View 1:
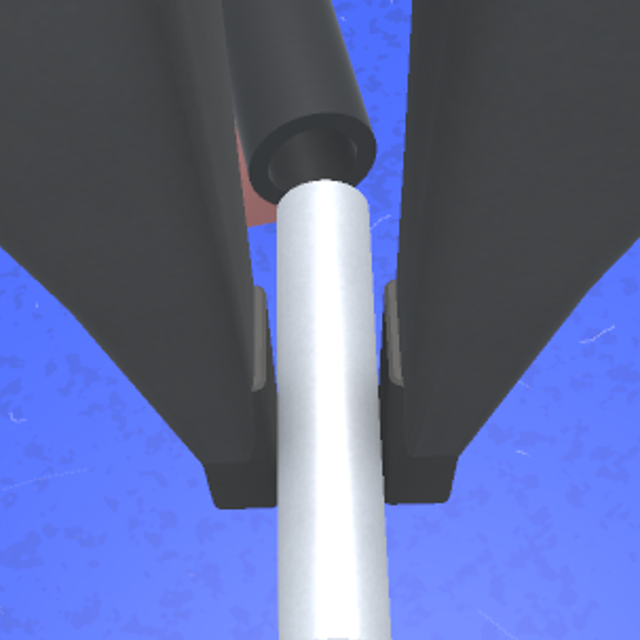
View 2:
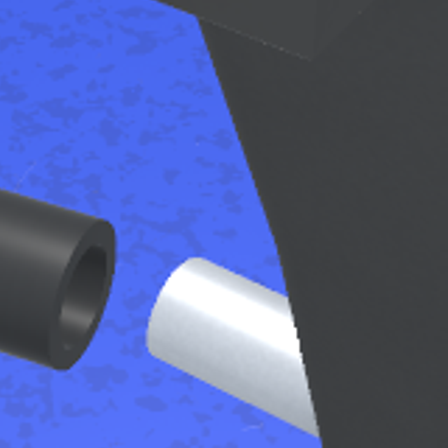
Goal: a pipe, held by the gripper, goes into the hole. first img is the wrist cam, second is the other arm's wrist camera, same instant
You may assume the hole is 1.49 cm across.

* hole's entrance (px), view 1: (312, 163)
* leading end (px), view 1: (322, 212)
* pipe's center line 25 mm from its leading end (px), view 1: (326, 349)
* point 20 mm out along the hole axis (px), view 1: (340, 259)
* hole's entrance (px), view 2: (83, 295)
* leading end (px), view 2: (178, 307)
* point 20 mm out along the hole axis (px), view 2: (220, 338)
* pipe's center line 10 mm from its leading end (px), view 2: (242, 338)
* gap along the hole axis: 15 mm
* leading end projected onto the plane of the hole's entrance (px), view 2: (77, 276)
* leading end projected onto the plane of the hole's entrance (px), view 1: (302, 142)
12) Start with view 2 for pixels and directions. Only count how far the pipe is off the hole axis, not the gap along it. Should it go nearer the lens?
No
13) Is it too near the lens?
Yes
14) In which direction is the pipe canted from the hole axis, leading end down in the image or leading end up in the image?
up
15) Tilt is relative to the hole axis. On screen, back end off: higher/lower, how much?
Lower, 8°
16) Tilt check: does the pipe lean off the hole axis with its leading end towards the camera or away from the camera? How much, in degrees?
8° away
